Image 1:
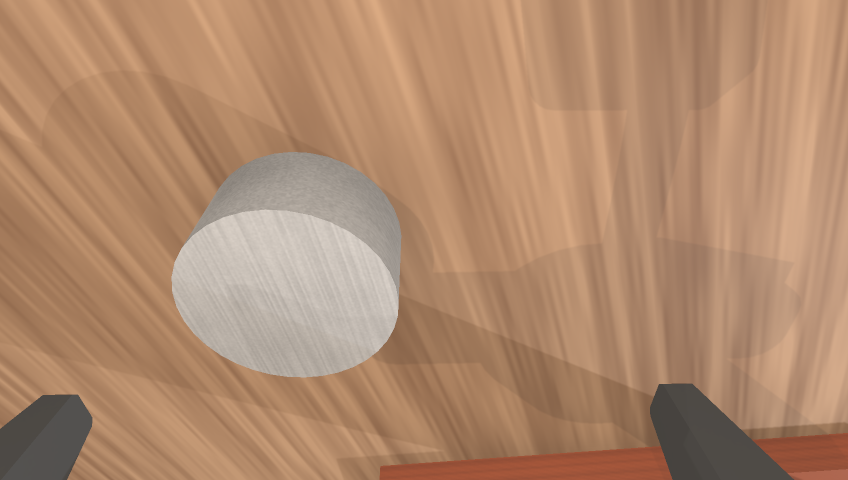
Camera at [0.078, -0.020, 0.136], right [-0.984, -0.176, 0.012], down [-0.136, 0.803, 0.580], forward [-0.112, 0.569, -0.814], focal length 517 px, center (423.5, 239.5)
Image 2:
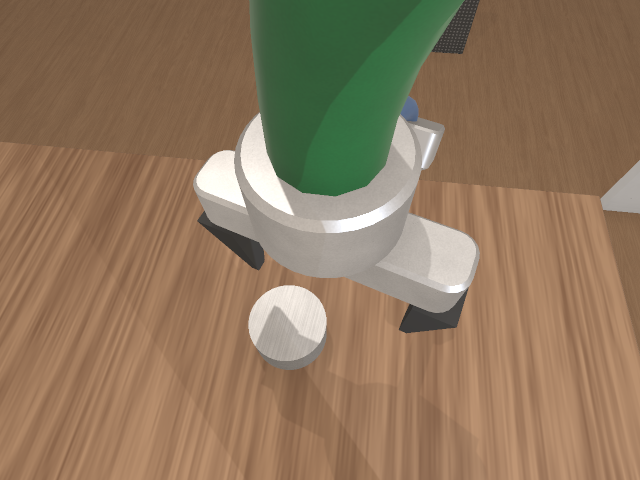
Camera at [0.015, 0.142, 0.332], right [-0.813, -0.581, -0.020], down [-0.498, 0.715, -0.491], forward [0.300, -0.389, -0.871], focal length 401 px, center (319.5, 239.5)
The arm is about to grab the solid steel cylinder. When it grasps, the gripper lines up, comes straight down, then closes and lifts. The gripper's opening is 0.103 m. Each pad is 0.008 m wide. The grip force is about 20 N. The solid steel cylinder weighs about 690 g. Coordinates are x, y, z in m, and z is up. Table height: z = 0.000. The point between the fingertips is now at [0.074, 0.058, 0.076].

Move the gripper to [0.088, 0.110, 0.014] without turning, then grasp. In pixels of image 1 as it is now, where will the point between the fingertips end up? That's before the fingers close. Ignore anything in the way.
[322, 335]

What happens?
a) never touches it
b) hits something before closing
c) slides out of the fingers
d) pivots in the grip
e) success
c
